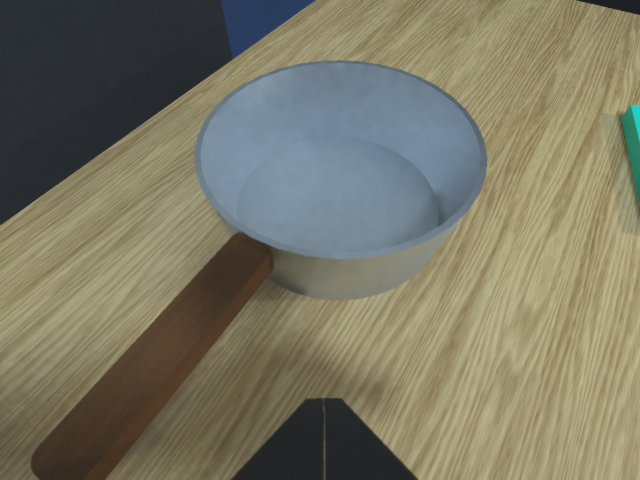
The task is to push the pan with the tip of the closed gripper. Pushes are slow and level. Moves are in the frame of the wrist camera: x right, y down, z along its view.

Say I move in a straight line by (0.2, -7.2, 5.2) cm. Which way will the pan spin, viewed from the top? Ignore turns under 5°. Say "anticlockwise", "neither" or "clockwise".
neither
